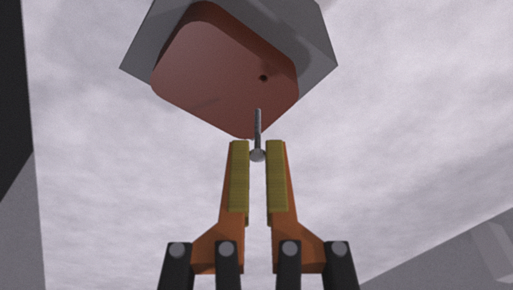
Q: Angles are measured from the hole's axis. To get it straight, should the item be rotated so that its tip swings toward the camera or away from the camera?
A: Away from the camera
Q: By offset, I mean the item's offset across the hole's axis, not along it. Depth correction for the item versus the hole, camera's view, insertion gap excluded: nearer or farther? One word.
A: nearer
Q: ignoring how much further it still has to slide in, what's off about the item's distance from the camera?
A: it's too far
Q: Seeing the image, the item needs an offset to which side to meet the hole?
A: The right
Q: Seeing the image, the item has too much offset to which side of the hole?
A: The left
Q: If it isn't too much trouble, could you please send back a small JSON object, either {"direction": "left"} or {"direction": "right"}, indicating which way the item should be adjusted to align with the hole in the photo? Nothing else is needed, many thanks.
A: {"direction": "right"}
